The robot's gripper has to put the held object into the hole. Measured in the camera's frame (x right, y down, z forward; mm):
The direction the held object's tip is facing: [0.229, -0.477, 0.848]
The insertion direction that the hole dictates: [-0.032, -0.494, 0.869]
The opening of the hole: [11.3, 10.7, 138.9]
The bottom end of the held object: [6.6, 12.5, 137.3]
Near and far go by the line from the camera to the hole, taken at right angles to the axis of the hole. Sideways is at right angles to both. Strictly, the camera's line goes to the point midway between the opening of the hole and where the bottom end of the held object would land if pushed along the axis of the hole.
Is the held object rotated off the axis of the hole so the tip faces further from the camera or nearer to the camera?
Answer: further
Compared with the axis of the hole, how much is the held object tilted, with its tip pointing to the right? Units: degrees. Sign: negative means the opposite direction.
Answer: 14.8
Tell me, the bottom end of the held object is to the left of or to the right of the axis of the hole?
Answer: left
